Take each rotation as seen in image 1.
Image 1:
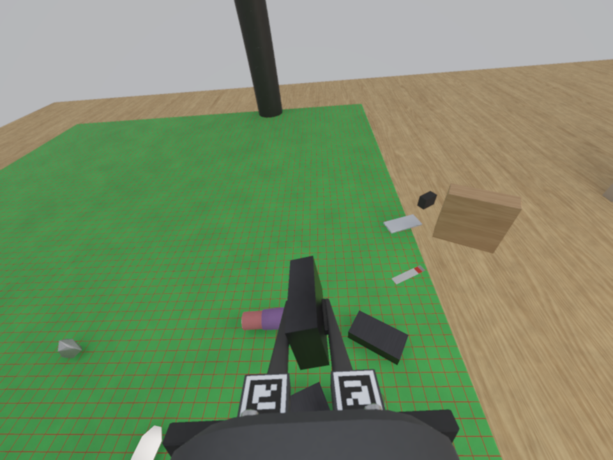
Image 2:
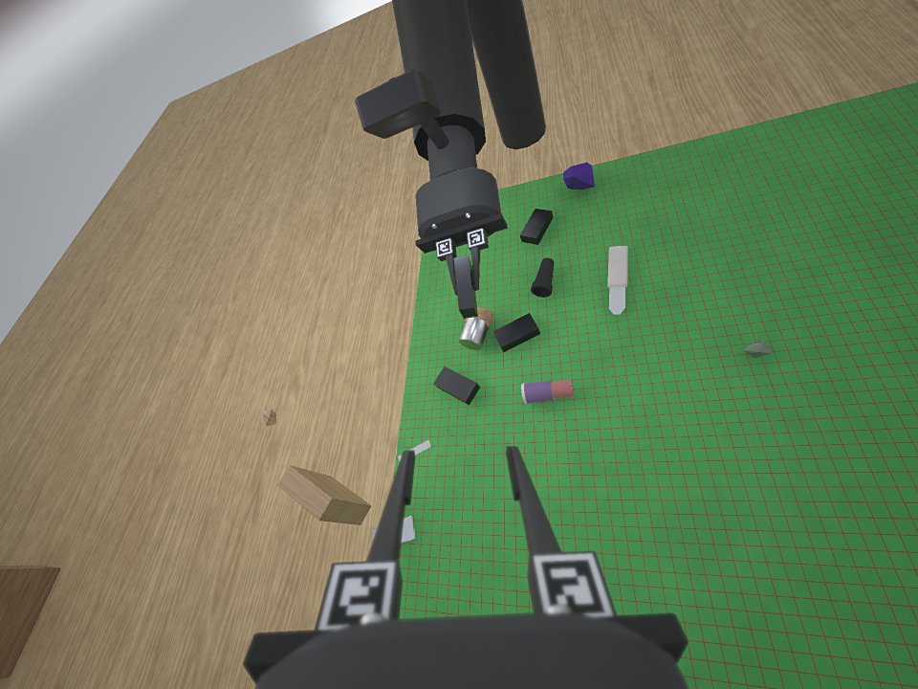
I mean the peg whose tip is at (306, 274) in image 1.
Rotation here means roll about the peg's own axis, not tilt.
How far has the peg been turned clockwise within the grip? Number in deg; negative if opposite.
-12
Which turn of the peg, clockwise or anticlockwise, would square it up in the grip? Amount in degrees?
Clockwise, 12°
